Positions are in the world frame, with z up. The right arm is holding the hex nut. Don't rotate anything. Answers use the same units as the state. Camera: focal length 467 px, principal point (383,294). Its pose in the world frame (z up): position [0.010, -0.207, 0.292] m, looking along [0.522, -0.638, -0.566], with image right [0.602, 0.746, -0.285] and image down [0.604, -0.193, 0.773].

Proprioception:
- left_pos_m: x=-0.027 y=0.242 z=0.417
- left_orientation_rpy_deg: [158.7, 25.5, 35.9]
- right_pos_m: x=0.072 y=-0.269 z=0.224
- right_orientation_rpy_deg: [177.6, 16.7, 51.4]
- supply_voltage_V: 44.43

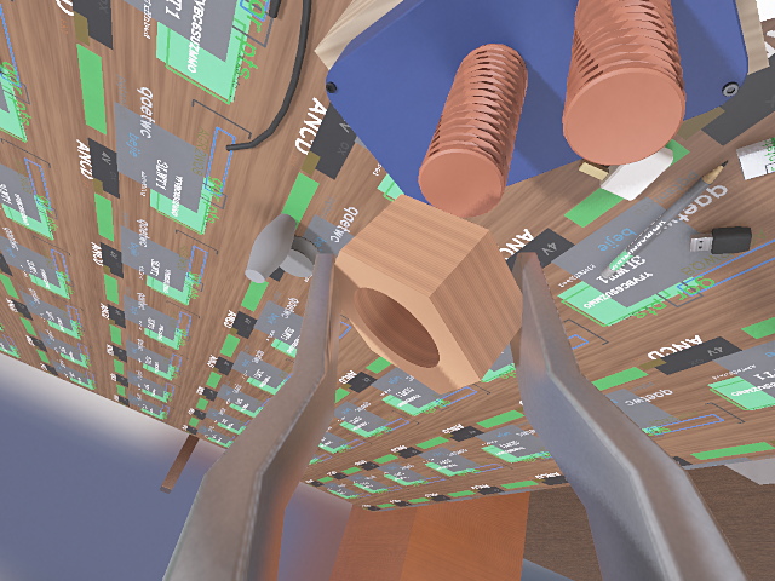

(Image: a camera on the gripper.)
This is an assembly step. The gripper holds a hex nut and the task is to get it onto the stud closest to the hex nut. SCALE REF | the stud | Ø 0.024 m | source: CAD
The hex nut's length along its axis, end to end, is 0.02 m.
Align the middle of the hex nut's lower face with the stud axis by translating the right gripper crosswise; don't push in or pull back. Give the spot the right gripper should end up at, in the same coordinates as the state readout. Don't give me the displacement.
x=0.068 y=-0.269 z=0.224
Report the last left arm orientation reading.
[158.7, 25.5, 35.9]
